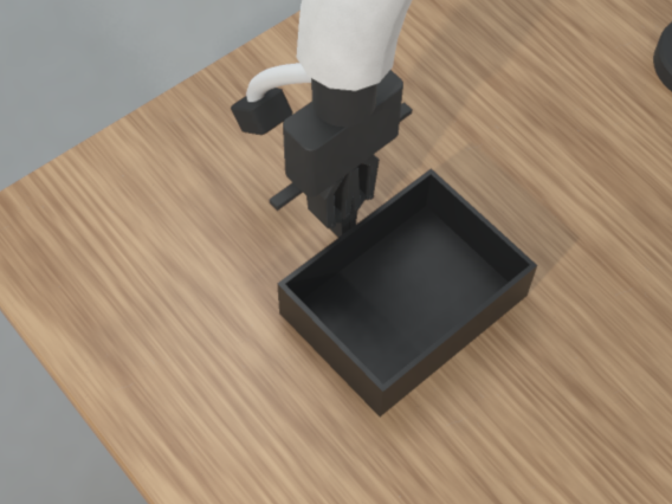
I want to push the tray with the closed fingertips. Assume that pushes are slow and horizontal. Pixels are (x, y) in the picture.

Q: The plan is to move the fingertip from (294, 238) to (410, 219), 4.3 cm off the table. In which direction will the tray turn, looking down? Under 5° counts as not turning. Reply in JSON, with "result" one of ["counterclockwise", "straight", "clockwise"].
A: {"result": "clockwise"}
